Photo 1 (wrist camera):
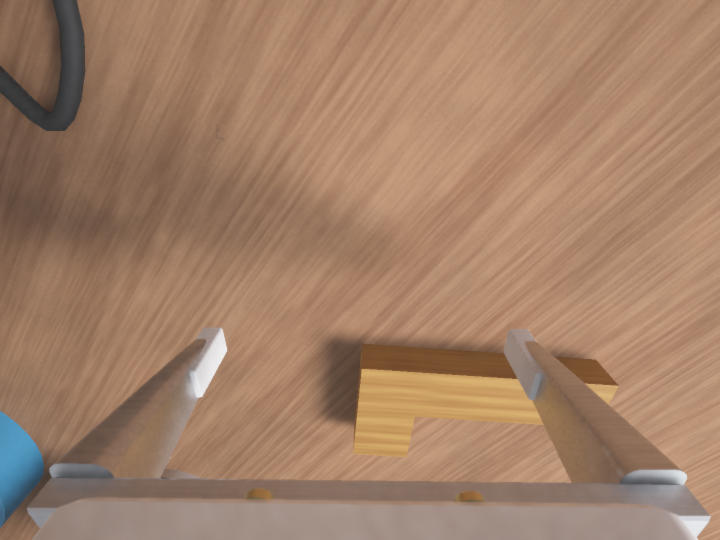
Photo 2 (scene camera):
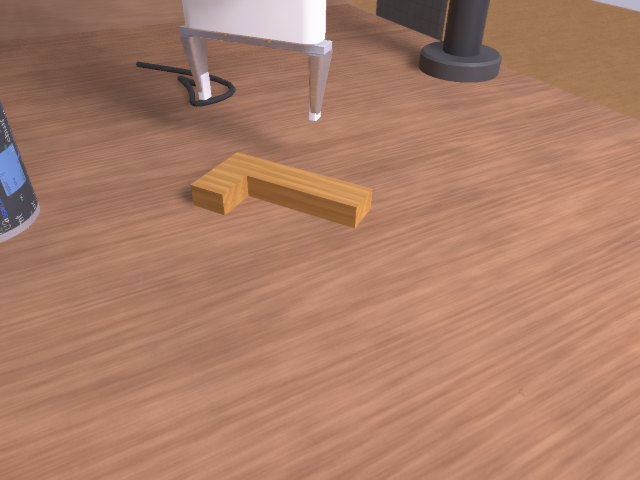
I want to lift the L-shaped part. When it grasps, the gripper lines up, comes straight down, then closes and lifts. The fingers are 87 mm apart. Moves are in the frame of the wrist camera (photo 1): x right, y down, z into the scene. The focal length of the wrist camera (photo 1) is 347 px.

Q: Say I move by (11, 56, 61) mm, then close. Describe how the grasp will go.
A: It's held firmly, and lifts cleanly.

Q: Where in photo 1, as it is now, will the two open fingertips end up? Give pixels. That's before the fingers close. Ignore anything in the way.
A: (296, 429) and (475, 431)

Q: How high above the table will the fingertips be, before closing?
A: 9 mm

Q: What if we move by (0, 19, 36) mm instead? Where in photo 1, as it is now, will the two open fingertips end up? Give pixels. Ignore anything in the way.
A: (259, 368) and (468, 369)
